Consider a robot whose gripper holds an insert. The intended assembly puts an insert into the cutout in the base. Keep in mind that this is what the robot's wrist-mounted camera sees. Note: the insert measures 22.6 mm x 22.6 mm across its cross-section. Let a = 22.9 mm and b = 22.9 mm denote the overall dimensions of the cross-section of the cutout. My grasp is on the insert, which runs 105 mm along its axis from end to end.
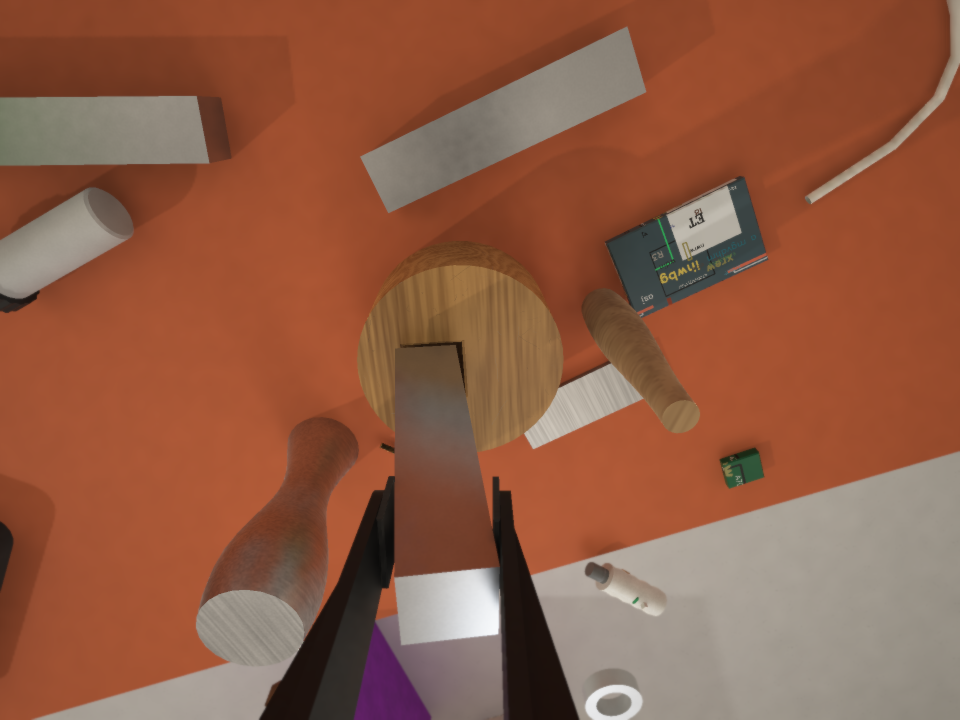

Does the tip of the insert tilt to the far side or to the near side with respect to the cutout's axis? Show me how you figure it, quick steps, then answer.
If it were straight, the insert would be seen about 25° from end-on
It's seen about 30° from end-on
Its back end leans 30 - 25 = 5° to the far side, so its tip points to the near side
So: near side
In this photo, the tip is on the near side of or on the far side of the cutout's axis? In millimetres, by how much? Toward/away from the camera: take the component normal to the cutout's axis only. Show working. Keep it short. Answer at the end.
Tip at (426, 372), cutout at (434, 371)
Gap along the axis ≈ 7.0 mm
Pushed straight in, it lands at (427, 365)
Its miss has a component of 5.3 px to the near side
Scale that way ≈ 2.3 px/mm
Offset = 5.3 / 2.3 = 2.3 mm
So: near side, 2.3 mm
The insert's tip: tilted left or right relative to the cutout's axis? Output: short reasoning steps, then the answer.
Tip at (426, 372)
50 mm back along its center line: (434, 454)
If it were straight, that would be at (418, 442)
The difference has a component of 17.2 px right
At about 3.3 px/mm, that's 17.2 / 3.3 = 5.2 mm
Its back end leans asin(5.2 / 50) = 6° that way, so its tip points left
So: left
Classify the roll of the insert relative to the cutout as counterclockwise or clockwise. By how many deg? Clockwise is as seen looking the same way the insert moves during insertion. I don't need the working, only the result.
clockwise, 3 degrees
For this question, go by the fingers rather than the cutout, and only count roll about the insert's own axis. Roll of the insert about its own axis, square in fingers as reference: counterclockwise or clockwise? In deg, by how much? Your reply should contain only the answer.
clockwise, 1 degree
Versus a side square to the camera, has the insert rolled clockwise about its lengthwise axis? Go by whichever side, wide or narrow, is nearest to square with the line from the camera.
yes
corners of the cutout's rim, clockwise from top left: (402, 346), (461, 342), (465, 395), (408, 398)
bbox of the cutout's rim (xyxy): [402, 342, 465, 398]
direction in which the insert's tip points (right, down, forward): [-0.13, -0.48, 0.87]
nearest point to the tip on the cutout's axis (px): (434, 378)
